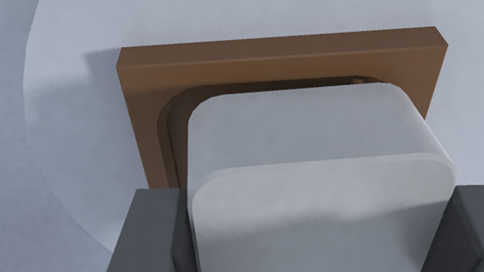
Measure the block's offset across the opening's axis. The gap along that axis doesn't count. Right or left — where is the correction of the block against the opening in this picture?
Left

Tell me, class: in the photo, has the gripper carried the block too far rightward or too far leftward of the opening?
It has carried it too far rightward.

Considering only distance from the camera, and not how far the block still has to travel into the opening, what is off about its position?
It is too close to the camera

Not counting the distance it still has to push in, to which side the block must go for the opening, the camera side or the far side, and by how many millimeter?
To the far side, 4.6 mm.

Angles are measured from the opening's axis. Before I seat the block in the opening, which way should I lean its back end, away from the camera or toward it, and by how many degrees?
Away from the camera, by 2.7 degrees.

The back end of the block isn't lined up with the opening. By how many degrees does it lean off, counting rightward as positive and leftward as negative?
+3.2°

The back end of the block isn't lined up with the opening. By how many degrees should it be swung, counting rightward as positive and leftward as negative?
-3.2°

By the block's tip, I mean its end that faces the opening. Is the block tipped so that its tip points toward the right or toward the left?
Its tip points toward the left.
